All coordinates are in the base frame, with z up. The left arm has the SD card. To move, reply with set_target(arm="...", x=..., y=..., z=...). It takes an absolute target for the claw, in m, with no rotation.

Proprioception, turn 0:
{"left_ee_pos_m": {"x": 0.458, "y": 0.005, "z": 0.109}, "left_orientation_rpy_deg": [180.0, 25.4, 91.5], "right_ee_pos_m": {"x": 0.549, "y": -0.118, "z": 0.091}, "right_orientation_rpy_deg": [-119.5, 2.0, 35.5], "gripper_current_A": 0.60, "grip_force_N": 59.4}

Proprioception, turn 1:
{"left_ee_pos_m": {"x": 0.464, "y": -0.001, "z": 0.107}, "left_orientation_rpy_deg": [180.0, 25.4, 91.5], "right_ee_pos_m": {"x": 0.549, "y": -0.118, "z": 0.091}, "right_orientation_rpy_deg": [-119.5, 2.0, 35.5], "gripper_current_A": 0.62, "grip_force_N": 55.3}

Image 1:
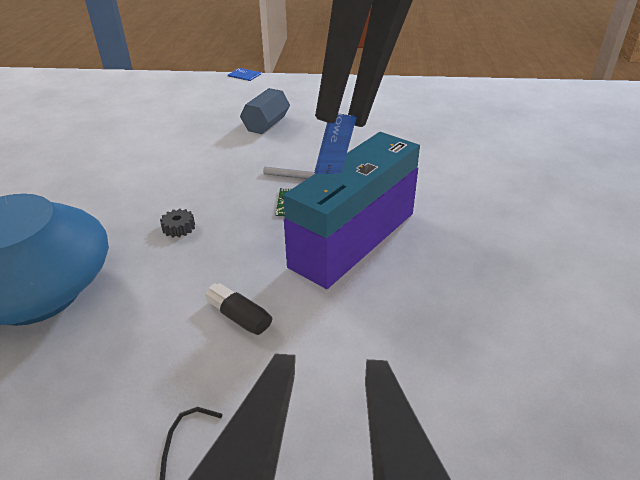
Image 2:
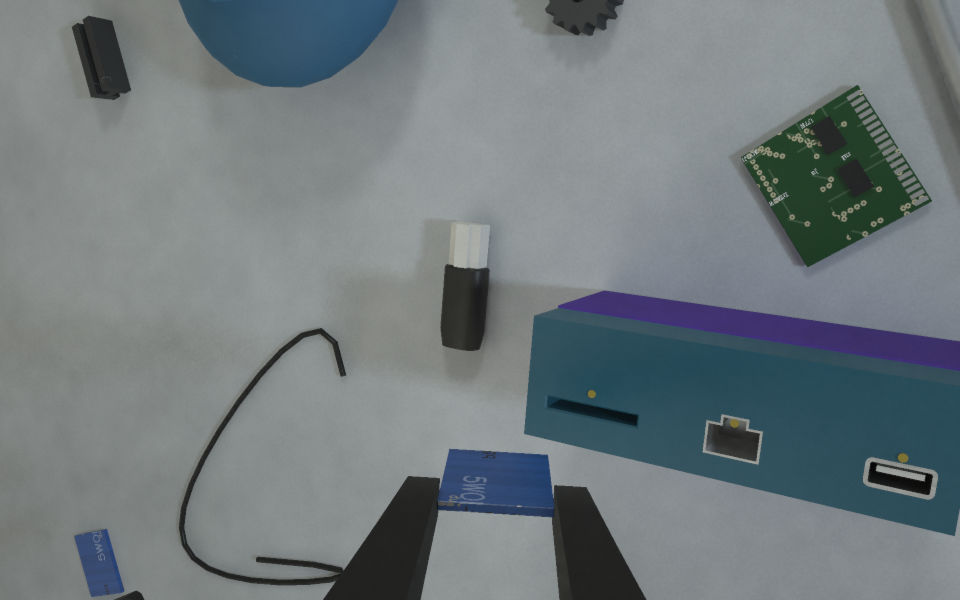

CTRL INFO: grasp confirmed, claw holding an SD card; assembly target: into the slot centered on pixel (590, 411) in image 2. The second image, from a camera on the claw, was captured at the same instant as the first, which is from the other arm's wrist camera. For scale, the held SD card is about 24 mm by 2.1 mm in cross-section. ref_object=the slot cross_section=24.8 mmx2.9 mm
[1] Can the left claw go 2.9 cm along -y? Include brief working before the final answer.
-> Now at {"x": 0.464, "y": -0.001, "z": 0.107}
Move by {"x": 0.000, "y": -0.029, "z": 0.000}
x: 0.464 + 0.000 = 0.464
y: -0.001 - 0.029 = -0.030
z: 0.107 + 0.000 = 0.107
So: set_target(arm="left", x=0.464, y=-0.030, z=0.107)
